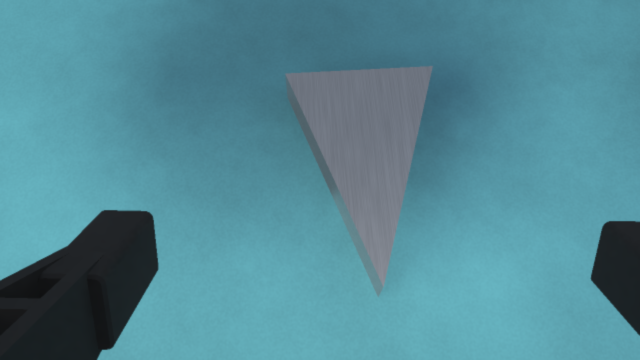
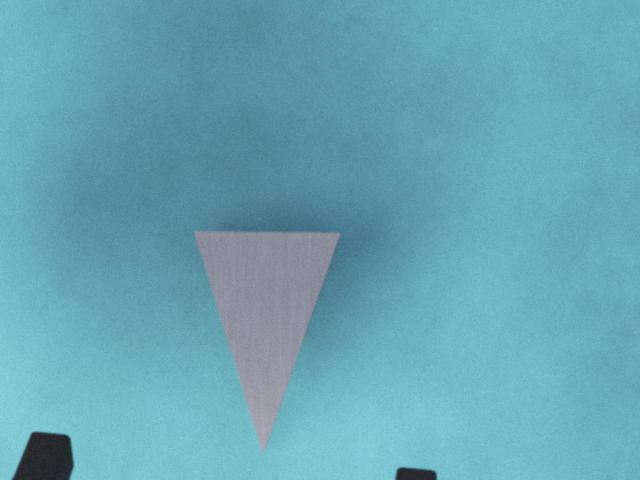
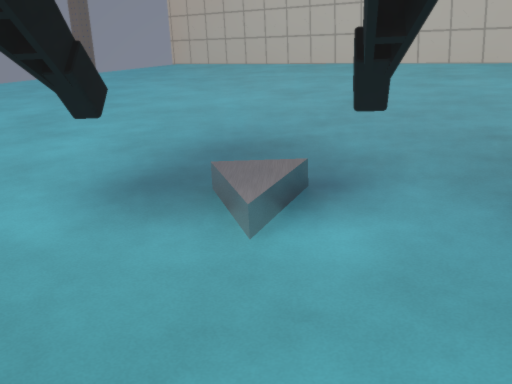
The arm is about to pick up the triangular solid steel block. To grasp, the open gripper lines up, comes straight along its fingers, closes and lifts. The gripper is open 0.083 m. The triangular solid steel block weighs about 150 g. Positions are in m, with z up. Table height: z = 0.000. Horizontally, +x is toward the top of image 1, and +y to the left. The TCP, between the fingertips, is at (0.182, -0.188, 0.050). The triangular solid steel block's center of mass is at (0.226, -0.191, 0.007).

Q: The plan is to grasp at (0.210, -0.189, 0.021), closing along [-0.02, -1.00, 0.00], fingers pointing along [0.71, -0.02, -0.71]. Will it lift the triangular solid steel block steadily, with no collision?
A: No.
